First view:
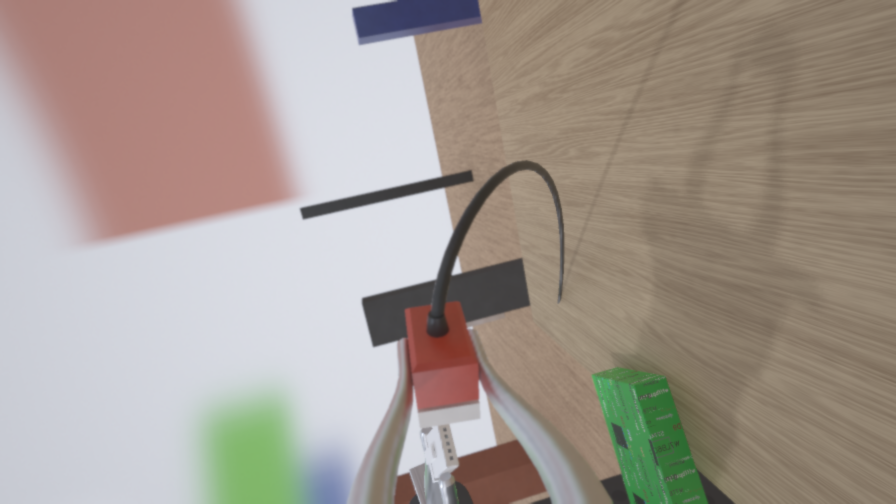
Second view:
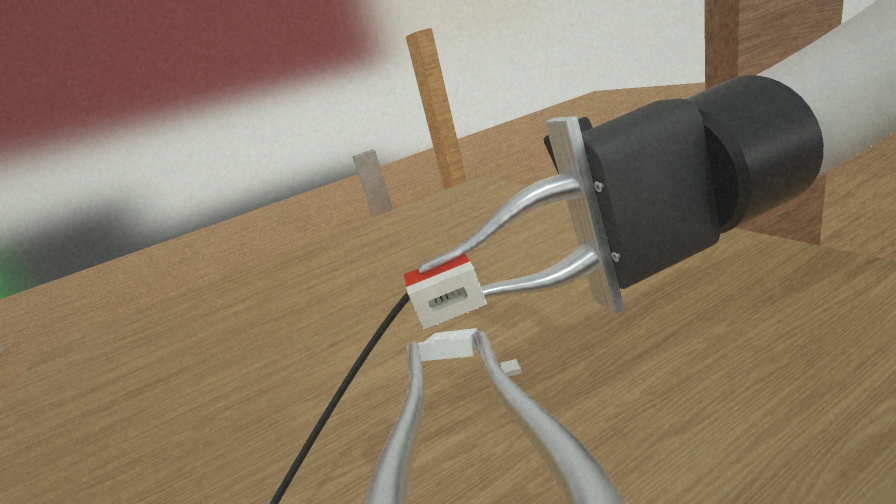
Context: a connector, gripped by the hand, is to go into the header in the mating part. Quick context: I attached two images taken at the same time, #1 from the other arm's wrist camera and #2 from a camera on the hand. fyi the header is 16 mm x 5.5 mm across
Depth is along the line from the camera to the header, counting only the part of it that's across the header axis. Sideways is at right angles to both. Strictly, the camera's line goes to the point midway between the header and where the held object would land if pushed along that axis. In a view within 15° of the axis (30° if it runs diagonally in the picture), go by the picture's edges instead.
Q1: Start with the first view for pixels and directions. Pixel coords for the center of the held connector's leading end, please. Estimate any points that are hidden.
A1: (448, 443)
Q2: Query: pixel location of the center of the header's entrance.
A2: (443, 387)
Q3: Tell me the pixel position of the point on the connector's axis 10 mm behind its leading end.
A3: (438, 452)
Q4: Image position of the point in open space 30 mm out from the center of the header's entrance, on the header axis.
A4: (449, 448)
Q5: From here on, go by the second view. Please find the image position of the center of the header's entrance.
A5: (448, 299)
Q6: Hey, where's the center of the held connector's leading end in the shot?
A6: (456, 337)
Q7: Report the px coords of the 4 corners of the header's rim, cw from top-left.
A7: (427, 301), (464, 286), (468, 297), (432, 312)
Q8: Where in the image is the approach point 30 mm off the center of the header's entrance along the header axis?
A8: (462, 335)
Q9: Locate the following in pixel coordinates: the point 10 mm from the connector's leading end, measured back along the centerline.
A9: (448, 345)
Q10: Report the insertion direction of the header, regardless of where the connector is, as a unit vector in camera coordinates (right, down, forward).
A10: [-0.14, -0.29, 0.95]
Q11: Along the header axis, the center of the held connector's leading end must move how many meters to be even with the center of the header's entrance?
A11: 0.0304 m
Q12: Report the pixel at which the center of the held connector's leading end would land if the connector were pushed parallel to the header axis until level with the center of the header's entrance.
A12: (442, 301)
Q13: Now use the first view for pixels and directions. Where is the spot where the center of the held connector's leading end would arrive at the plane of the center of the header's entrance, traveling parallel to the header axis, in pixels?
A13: (441, 382)
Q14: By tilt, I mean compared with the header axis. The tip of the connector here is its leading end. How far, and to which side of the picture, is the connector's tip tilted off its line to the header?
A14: 22° to the right
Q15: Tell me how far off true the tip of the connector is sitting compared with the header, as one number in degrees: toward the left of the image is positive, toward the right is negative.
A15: -22°
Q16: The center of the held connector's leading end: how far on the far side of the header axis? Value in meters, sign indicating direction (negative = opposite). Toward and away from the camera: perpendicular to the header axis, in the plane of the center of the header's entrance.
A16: +0.0023
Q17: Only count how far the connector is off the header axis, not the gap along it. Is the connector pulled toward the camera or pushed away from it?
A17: pushed
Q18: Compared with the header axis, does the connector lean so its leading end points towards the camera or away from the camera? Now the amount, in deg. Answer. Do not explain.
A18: 19° towards
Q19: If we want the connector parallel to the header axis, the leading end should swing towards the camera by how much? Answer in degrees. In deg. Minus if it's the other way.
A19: -19
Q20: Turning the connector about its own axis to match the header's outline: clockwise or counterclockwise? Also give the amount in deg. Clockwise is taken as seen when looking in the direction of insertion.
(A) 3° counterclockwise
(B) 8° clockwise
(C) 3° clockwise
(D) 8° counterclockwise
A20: D
